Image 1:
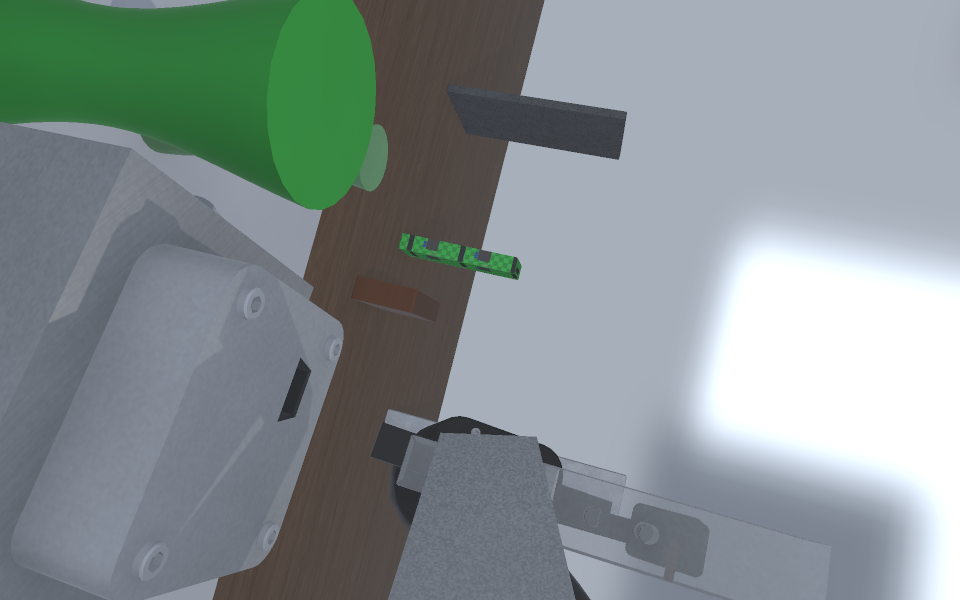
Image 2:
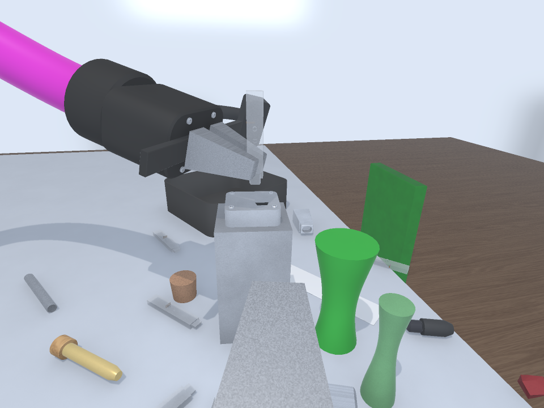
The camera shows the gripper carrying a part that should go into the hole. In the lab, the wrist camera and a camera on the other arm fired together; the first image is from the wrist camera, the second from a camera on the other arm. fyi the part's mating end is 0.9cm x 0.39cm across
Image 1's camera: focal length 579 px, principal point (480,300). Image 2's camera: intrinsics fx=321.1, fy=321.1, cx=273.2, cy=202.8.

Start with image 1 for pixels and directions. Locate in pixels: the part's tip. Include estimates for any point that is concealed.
(406,459)
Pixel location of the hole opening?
(296,391)
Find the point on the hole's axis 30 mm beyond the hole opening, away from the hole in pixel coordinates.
(455,436)
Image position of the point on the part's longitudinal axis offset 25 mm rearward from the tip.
(540,500)
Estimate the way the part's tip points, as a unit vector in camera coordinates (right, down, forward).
[-0.95, -0.23, 0.20]
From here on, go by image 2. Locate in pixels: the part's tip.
(255,183)
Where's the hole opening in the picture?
(262,203)
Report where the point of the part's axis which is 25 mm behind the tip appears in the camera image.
(254,153)
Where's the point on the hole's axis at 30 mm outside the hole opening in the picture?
(262,169)
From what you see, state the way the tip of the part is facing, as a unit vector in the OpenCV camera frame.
[-0.02, 0.92, 0.40]
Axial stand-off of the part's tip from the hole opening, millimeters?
20.8 mm
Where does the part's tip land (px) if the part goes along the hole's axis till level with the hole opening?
(255,207)
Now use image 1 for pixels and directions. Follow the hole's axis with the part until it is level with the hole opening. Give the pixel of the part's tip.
(303,429)
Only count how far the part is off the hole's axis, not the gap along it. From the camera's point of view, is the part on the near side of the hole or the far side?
The far side.
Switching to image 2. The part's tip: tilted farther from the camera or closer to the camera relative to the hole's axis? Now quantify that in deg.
0°
